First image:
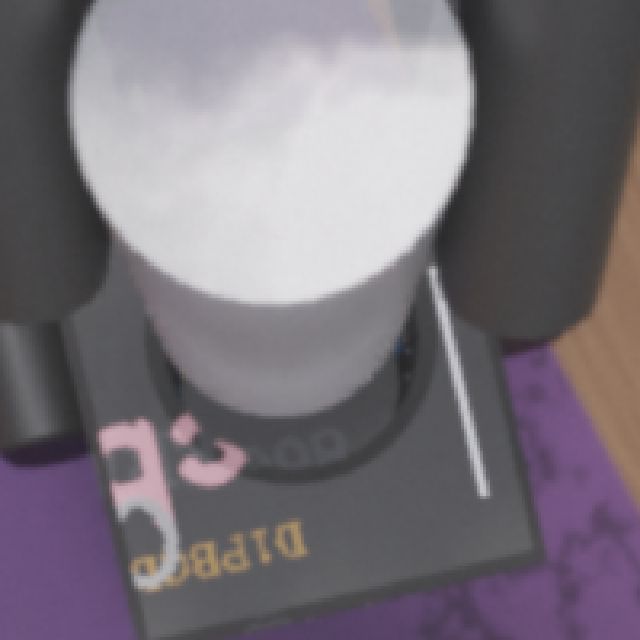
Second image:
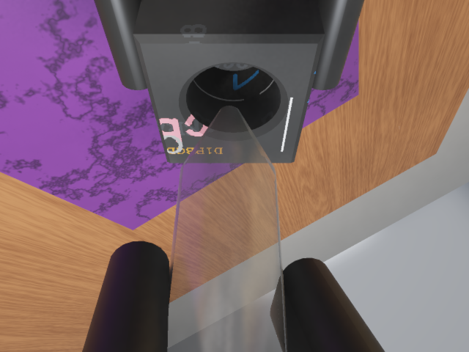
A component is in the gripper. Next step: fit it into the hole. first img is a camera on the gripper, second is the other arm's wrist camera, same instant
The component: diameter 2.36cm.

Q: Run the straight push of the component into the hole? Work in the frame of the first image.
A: Yes. It's lined up and straight, so push it straight in.
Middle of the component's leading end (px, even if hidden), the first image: (280, 330)
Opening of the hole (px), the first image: (291, 336)
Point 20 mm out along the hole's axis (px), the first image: (292, 295)
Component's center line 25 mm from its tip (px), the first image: (278, 274)
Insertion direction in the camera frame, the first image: [0.00, -0.06, 1.00]
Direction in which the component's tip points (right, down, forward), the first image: [0.00, -0.06, 1.00]
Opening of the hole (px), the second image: (233, 106)
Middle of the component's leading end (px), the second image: (229, 113)
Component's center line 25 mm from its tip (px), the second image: (227, 189)
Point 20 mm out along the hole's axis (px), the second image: (233, 164)
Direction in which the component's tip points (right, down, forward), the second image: [0.01, -0.83, 0.55]
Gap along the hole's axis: 3 mm
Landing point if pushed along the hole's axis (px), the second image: (229, 105)
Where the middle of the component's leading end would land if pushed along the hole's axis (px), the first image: (280, 336)
